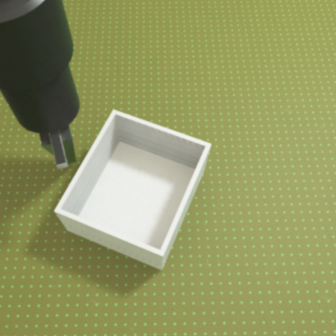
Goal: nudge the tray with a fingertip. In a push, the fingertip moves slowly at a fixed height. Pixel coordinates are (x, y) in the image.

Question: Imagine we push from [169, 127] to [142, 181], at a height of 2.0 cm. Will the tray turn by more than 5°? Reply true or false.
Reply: false
